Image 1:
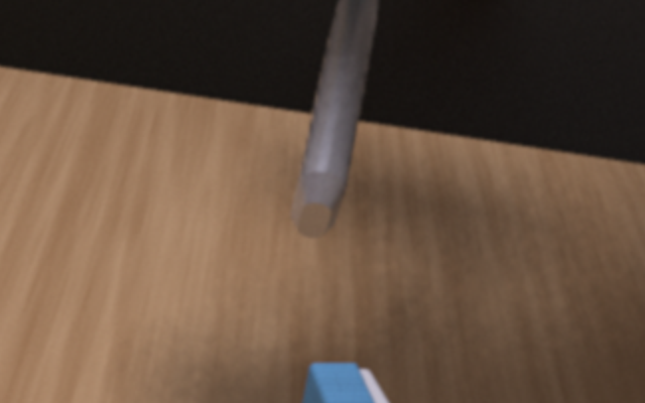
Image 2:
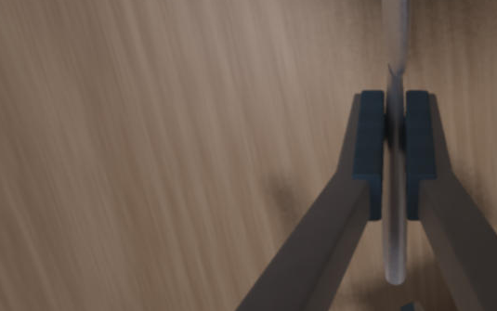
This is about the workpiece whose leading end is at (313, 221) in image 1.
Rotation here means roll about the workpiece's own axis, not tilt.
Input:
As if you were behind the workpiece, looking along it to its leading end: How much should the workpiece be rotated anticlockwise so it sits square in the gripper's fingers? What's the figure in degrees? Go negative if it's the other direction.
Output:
-10
